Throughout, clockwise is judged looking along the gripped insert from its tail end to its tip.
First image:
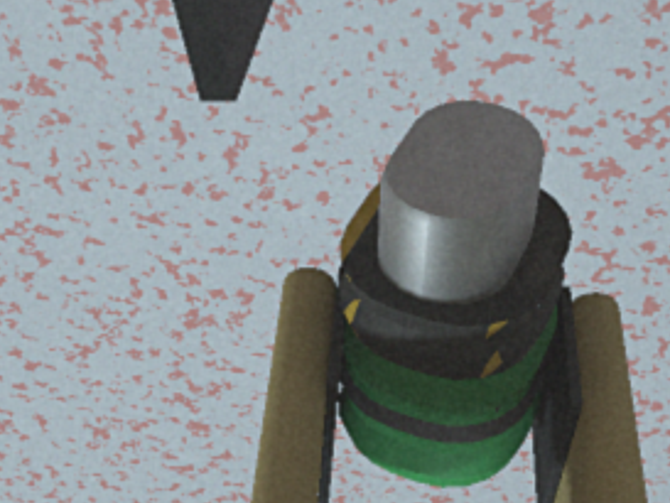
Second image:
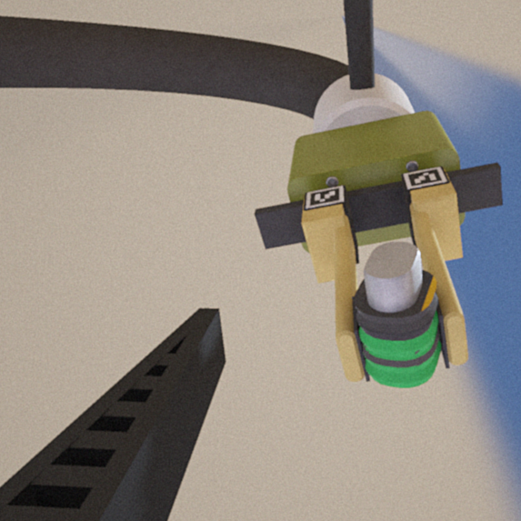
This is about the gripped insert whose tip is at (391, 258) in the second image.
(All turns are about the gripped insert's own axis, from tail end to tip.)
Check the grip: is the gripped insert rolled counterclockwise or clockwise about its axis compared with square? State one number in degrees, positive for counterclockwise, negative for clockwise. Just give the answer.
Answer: 20.3
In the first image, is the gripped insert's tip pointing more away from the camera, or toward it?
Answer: toward
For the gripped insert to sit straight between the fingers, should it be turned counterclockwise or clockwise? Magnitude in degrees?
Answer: clockwise, 20.3 degrees
